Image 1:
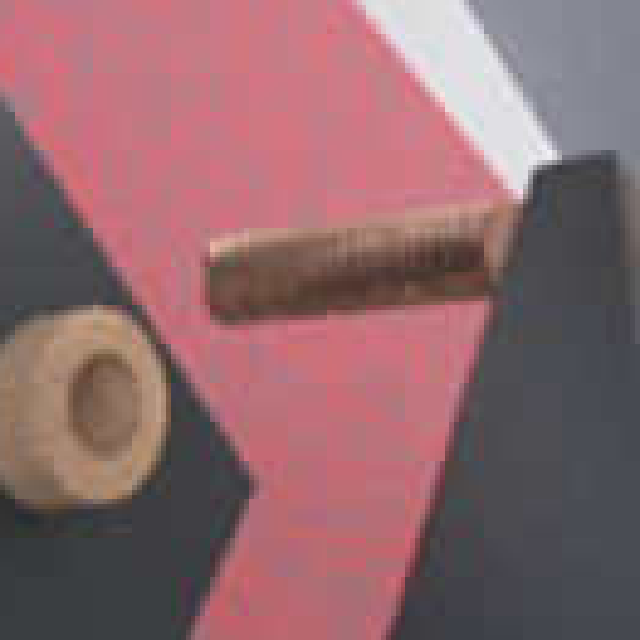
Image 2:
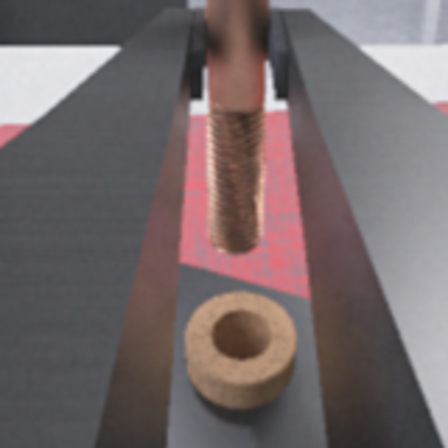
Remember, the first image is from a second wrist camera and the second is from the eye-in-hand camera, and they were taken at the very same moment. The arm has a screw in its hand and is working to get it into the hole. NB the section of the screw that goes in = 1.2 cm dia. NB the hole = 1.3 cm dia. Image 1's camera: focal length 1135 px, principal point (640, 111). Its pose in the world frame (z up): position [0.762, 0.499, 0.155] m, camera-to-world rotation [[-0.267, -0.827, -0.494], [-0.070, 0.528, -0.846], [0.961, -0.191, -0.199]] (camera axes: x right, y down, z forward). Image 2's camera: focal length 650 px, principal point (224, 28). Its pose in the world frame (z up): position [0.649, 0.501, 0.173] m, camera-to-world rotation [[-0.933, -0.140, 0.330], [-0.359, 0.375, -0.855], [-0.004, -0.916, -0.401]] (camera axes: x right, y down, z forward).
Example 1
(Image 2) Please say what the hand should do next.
Tilt the screw's tail end 4° away from the camera, pivoting on its tip. Move the screw 1.5 mm right and 13.9 mm towards the camera. Then guide it straight in.
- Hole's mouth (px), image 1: (106, 403)
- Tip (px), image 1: (225, 280)
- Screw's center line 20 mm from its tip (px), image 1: (369, 264)
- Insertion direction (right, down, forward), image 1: [-0.96, 0.19, 0.20]
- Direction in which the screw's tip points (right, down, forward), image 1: [-0.96, 0.13, 0.24]
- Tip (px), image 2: (235, 236)
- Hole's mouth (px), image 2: (241, 334)
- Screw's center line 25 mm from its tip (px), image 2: (236, 146)
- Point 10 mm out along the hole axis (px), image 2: (241, 298)
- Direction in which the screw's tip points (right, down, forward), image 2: [0.00, 0.89, 0.46]
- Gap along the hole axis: 13.9 mm
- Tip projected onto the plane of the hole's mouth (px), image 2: (234, 284)
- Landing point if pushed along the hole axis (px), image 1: (129, 298)

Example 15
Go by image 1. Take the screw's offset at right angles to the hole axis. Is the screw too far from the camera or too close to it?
Too far from the camera, by 6.2 mm.

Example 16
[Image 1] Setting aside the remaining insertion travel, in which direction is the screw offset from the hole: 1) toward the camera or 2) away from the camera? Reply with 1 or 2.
2

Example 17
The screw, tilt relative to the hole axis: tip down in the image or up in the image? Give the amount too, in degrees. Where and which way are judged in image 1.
4° up

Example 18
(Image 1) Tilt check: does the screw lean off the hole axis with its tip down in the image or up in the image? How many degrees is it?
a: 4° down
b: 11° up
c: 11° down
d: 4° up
d
